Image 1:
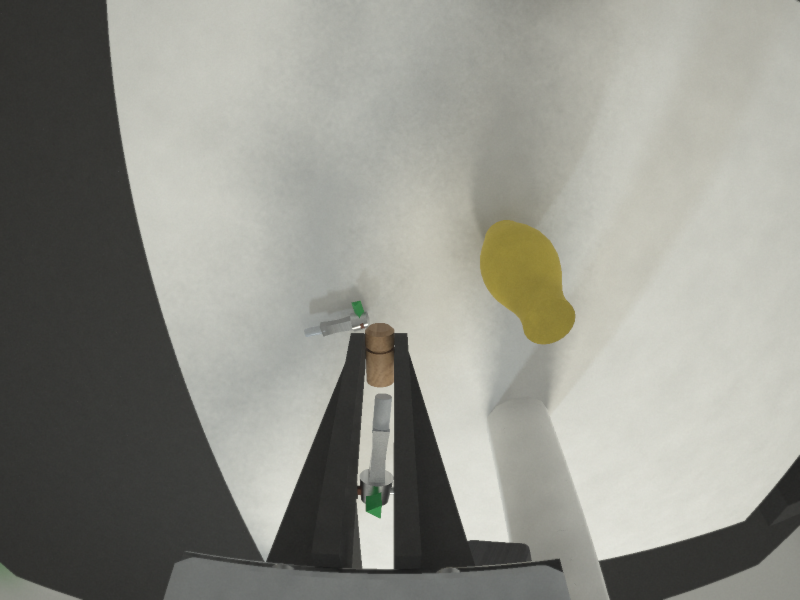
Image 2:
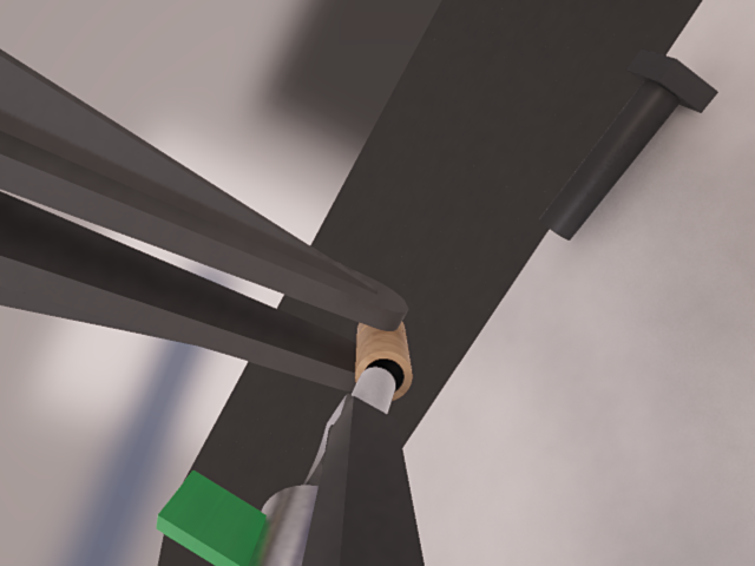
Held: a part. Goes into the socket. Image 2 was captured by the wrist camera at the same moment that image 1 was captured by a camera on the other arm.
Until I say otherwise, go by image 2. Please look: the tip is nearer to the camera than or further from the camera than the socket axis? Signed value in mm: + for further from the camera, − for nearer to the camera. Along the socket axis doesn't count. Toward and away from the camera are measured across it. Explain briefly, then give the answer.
Image 2: tip at [377, 383], socket at [383, 376]
Image 1: tip at [383, 396], socket at [380, 380]
Let g be the gap along the axis, d the offset away from image 2's camera, and s the offset to the right in image 2
s ≈ -1.4 mm
In image 2 it looks 1.2 mm out along the axis: 0.47 g + 0.88 d + 0.01 s = 1.2
In image 1 it looks 6.9 mm out along the axis: 0.85 g - 0.28 d - 0.44 s = 6.9
Solving: g = 6.7 mm, d = -2.2 mm
So: -2.2

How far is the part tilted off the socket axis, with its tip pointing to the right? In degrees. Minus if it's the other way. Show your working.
Tip at [377, 383]
10 mm back along its center line: [366, 410]
If it were straight, that would be at [378, 411]
The difference has a component of 11.6 px to the left
At about 5.72 px/mm, that's 11.6 / 5.72 = 2.0 mm
Its tail end leans asin(2.0 / 10) = 12° that way, so its tip points to the right
So: +12

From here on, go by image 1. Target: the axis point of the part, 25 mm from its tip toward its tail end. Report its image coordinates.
[379, 448]

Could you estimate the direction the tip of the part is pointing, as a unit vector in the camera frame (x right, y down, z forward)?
[0.09, -0.98, -0.18]

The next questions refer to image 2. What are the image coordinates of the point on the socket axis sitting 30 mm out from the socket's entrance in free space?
[389, 470]

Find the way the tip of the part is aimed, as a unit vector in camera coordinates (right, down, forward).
[0.19, -0.31, 0.93]

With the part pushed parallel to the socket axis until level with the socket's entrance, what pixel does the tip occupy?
[376, 367]

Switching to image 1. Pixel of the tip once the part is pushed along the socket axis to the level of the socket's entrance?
[383, 382]

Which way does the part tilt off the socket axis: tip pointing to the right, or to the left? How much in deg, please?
6 deg right

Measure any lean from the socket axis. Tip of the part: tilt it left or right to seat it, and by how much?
Left by 6°
